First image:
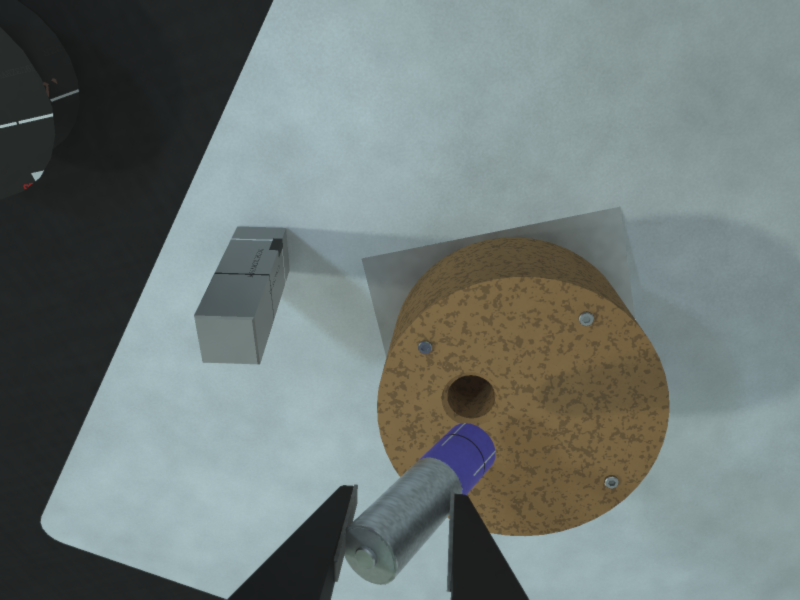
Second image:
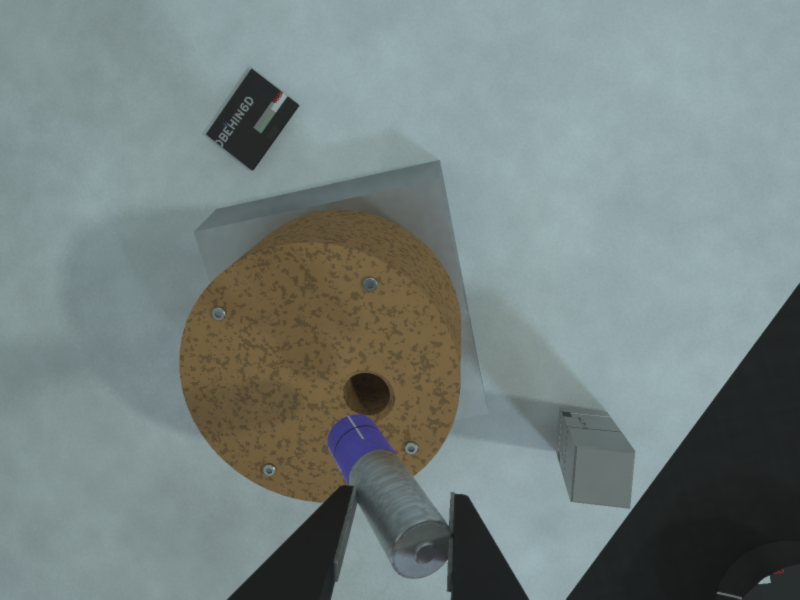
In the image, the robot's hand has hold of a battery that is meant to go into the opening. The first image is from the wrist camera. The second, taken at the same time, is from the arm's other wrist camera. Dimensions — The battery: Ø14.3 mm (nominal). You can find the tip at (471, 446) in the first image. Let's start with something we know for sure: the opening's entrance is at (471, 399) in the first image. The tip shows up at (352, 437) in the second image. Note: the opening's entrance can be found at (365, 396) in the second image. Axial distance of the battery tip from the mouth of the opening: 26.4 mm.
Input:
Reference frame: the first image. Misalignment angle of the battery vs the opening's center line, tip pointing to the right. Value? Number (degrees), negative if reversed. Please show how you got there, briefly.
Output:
Tip at (471, 446)
50 mm back along its center line: (367, 555)
If it were straight, that would be at (474, 577)
The difference has a component of 107.7 px to the left
At about 4.88 px/mm, that's 107.7 / 4.88 = 22.1 mm
Its tail end leans asin(22.1 / 50) = 26° that way, so its tip points to the right
Answer: 26
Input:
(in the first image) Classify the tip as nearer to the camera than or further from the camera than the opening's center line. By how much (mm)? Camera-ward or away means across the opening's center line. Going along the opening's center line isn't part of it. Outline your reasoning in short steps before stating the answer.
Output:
The first image: tip at (471, 446), opening at (471, 399)
The second image: tip at (352, 437), opening at (365, 396)
Let g be the gap along the axis, d the offset away from the first image's camera, and s the offset to the right in the first image
s ≈ -0.1 mm
In the first image it looks 12.6 mm out along the axis: 0.45 g + 0.89 d = 12.6
In the second image it looks 11.6 mm out along the axis: 0.47 g - 0.84 d + 0.29 s = 11.6
Solving: g = 26.3 mm, d = 0.9 mm
Answer: 0.9 mm further
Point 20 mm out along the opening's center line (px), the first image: (471, 432)
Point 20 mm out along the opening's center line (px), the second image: (355, 428)
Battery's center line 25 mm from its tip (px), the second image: (383, 486)
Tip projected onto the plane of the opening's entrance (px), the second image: (365, 394)
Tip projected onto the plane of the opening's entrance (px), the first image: (470, 401)
